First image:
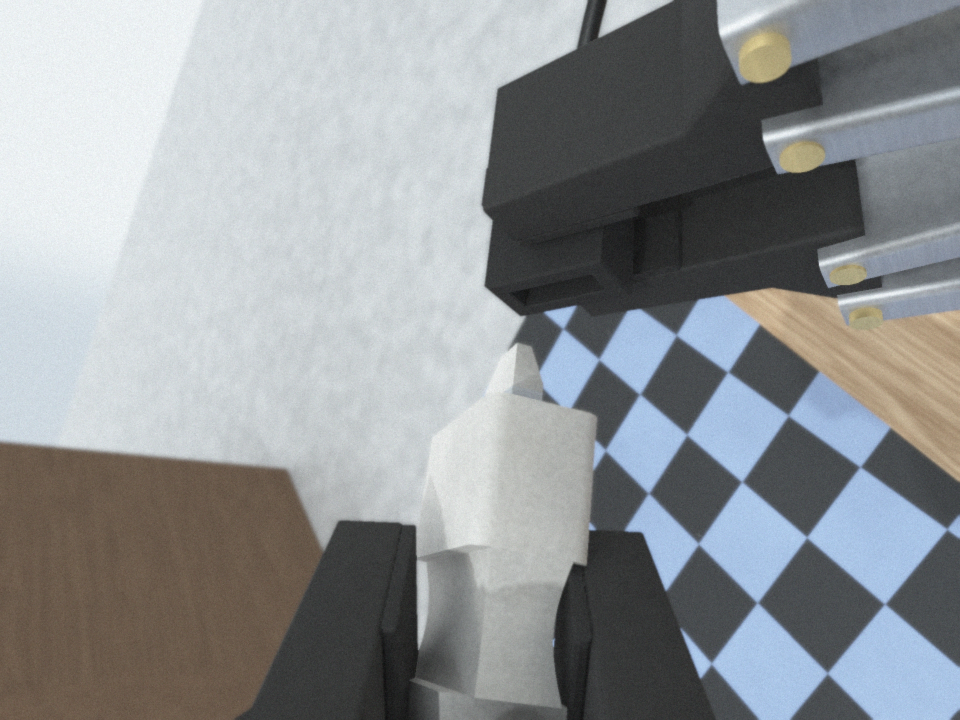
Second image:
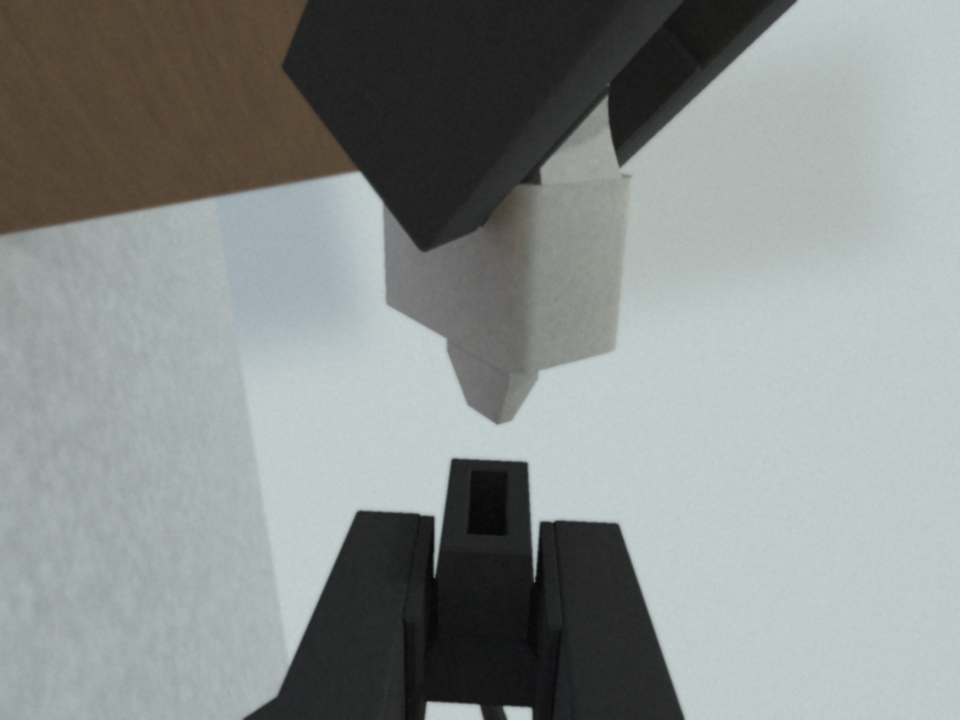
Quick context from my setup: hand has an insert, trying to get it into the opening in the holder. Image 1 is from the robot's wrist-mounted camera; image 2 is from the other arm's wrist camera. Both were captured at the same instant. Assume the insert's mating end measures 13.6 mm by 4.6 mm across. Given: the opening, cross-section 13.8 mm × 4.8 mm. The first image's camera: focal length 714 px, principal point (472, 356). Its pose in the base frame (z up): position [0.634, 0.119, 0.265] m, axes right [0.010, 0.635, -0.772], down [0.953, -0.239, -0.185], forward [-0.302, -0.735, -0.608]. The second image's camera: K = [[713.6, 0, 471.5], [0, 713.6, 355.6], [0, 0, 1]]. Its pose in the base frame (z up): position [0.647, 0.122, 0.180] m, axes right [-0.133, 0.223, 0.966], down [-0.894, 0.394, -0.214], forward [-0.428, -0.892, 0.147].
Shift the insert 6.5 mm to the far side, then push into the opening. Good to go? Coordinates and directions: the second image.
Not yet. That move goes the wrong way. Roll the insert 36° clockwise, as seen from its tail end. Move the insert 6.5 mm to the near side. Then guide it straight in.

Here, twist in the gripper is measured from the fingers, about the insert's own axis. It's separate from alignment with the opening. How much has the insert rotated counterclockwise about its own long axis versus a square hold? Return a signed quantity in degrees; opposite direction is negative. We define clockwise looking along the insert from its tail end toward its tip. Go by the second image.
-20
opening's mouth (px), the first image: (556, 292)
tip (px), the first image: (515, 352)
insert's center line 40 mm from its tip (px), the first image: (482, 633)
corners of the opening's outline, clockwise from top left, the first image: (509, 293), (591, 275), (605, 290), (525, 307)
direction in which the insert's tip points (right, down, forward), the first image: [0.13, -0.92, 0.37]
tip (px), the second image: (489, 412)
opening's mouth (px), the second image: (487, 499)
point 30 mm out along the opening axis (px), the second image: (497, 267)
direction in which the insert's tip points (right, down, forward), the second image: [-0.02, 0.93, 0.37]
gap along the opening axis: 8.8 mm
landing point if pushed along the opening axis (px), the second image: (486, 471)
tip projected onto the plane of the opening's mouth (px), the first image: (521, 300)
